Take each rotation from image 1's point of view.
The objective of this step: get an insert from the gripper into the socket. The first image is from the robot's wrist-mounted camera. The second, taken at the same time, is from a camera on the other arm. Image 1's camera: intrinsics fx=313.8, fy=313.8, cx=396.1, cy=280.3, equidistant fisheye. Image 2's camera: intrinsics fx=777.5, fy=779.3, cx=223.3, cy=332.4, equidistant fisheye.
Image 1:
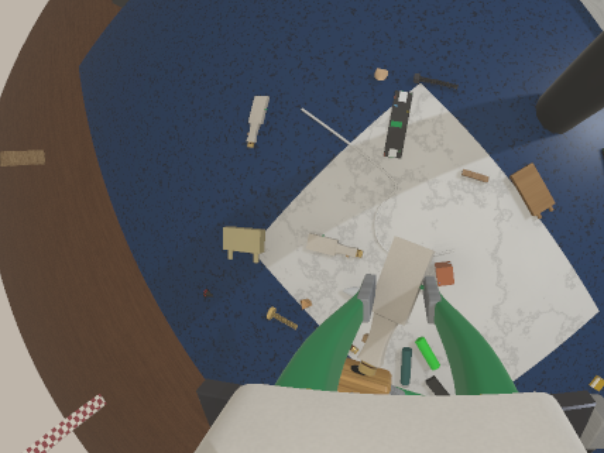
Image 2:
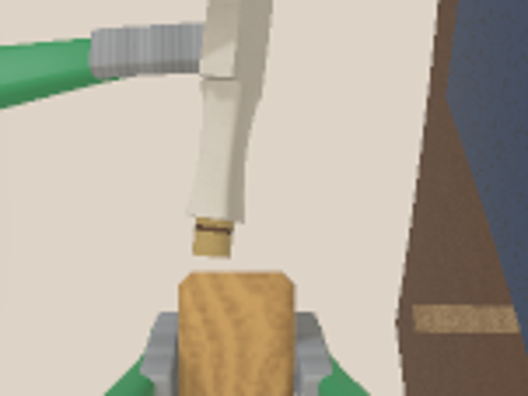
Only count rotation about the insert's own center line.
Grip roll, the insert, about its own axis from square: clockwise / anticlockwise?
Clockwise

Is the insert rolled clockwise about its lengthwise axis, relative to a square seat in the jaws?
Yes

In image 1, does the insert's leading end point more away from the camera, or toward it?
Away
